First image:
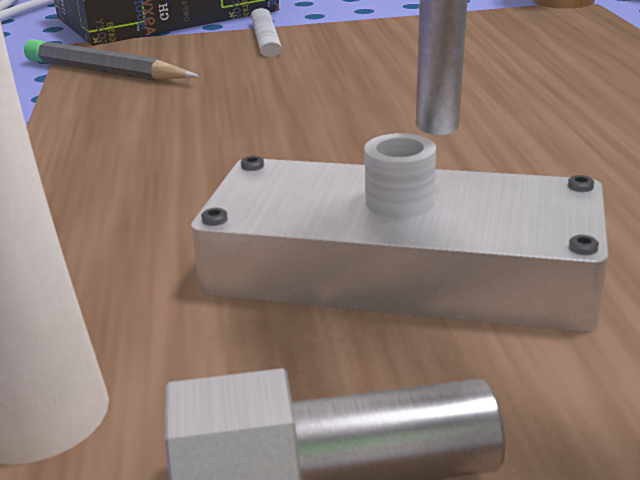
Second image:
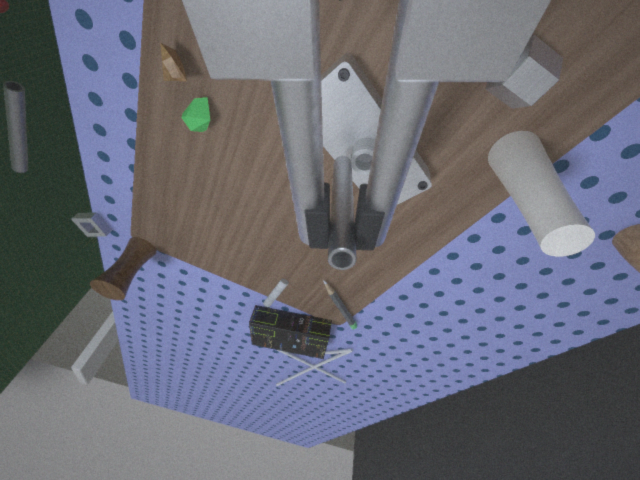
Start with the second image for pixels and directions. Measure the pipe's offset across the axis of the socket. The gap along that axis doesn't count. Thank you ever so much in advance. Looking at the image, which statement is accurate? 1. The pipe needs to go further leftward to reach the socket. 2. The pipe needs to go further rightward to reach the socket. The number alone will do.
2

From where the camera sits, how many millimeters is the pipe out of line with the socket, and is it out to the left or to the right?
13.6 mm, to the left

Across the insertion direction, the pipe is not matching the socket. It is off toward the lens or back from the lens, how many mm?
Back from the lens, 2.0 mm.

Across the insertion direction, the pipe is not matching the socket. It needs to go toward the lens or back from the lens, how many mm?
Toward the lens, 2.0 mm.

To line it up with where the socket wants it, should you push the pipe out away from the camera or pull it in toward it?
Pull in

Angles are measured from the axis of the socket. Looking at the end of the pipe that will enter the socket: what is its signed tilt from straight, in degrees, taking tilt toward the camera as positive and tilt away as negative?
-8°

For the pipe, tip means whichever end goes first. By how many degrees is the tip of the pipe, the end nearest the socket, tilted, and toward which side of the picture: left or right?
5° to the left

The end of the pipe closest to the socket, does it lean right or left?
It leans left.
